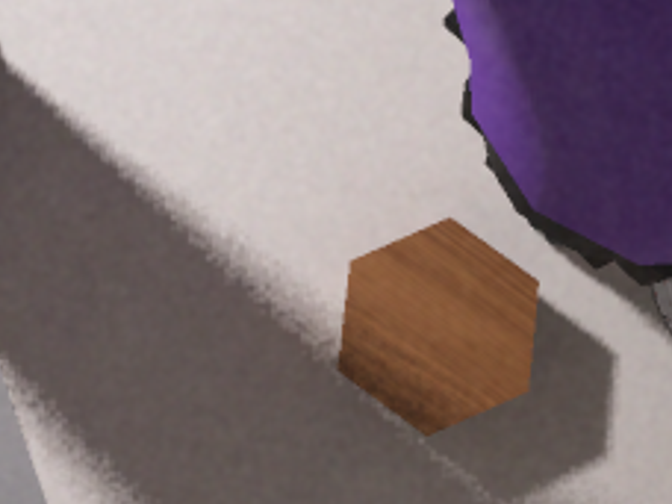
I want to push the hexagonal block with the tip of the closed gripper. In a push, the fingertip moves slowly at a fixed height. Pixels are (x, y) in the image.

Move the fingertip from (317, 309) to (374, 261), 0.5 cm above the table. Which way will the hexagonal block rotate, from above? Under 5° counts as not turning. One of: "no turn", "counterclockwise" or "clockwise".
clockwise
